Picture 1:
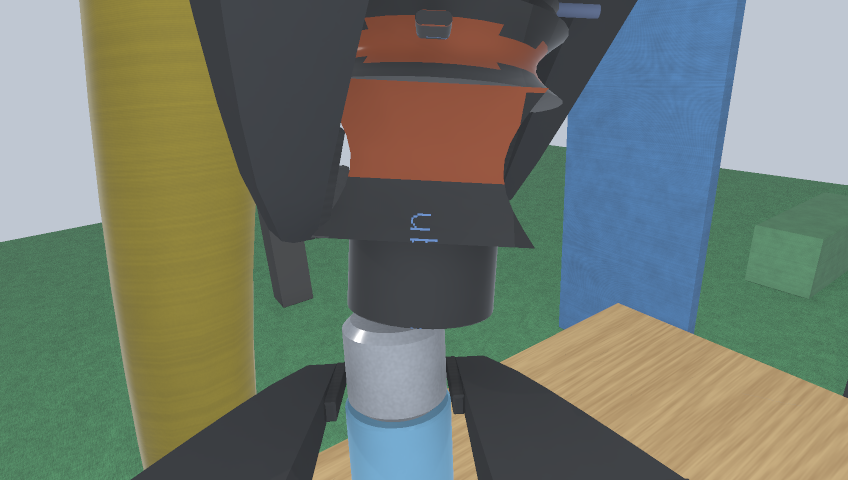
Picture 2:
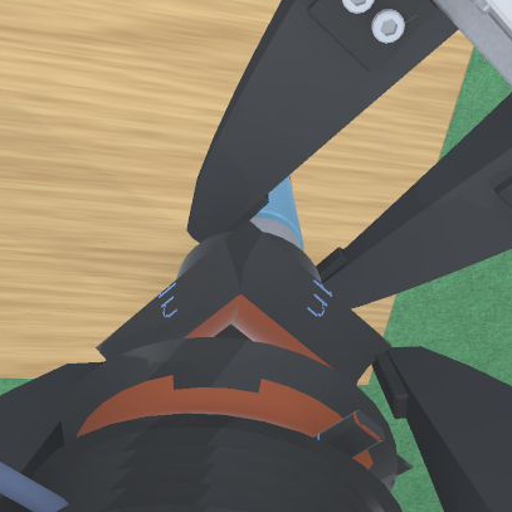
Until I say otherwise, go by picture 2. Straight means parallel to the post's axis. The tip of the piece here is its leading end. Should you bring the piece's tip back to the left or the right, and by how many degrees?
The left, 7°
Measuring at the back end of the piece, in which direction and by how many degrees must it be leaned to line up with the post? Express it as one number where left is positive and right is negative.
-7°
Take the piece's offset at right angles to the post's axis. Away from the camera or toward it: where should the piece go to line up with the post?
Away from it
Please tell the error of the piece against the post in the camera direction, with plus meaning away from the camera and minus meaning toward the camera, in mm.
-6.9 mm
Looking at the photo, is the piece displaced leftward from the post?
Yes
